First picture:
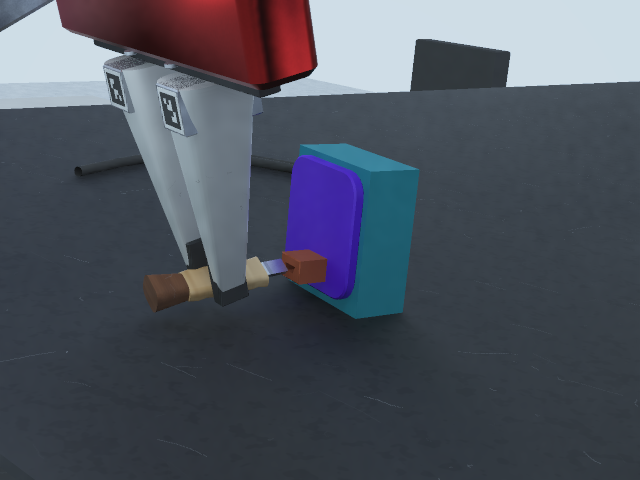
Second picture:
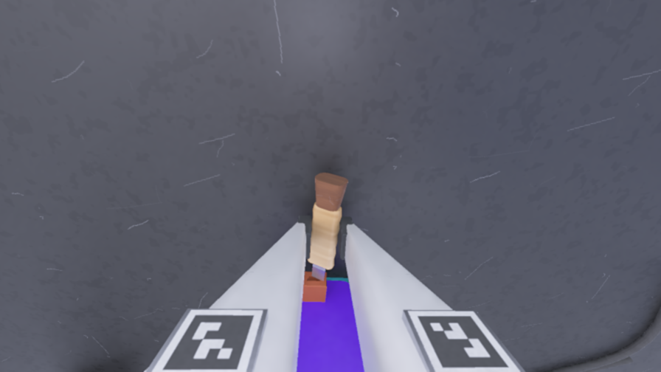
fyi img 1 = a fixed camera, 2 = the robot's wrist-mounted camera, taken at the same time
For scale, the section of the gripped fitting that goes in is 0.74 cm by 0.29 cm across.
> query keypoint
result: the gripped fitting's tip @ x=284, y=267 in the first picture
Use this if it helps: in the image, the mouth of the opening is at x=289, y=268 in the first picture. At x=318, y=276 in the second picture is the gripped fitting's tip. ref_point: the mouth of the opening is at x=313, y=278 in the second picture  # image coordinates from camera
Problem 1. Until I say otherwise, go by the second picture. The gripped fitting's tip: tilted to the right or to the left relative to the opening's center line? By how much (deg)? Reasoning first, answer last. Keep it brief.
Tip at x=318, y=276
50 mm back along its center line: x=329, y=197
If it were straight, that would be at x=325, y=202
The difference has a component of 3.7 px to the right
At about 2.15 px/mm, that's 3.7 / 2.15 = 1.7 mm
Its tail end leans asin(1.7 / 50) = 2° that way, so its tip points to the left
So: 2° left
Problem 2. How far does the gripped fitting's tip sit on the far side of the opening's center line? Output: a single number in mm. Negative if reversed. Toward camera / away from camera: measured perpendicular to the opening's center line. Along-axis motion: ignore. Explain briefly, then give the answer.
The second picture: tip at x=318, y=276, opening at x=313, y=278
The first picture: tip at x=284, y=267, opening at x=289, y=268
Let g be the gap along the axis, d the offset away from the second picture's camera, and s the offset to the right in the second picture
s ≈ 2.8 mm
In the second picture it looks 1.0 mm out along the axis: 0.63 g + 0.77 d - 0.01 s = 1.0
In the first picture it looks -0.7 mm across the axis (down is positive): 0.92 d - 0.39 s = -0.7
Solving: g = 1.1 mm, d = 0.4 mm
So: +0.4
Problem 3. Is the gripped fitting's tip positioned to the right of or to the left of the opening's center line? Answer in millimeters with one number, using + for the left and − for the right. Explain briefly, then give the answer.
Tip at x=318, y=276, opening at x=313, y=278
Gap along the axis ≈ 1.1 mm
Pushed straight in, it lands at x=318, y=278
Its miss has a component of 5.1 px to the right
Scale that way ≈ 1.8 px/mm
Offset = 5.1 / 1.8 = 2.8 mm
So: -2.8
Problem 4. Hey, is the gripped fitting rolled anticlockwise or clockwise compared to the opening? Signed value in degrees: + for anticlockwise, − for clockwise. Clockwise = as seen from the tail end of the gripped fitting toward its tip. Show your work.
Across its tip, its midline runs from x=313, y=274 to x=324, y=279
Matched to the opening, that would run from x=312, y=276 to x=325, y=277
So it's rolled about 27° clockwise
So: -27
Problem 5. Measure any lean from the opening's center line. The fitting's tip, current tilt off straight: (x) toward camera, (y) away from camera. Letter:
x
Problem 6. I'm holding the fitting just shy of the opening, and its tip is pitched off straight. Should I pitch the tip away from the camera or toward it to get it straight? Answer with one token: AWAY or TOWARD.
AWAY
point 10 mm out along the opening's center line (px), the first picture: x=269, y=270
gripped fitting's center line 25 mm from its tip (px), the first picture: x=229, y=277
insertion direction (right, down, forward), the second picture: [-0.08, 0.85, 0.52]
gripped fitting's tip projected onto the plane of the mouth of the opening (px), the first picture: x=286, y=266
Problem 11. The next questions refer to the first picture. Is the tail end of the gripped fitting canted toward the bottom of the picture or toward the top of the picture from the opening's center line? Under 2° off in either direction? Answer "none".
down
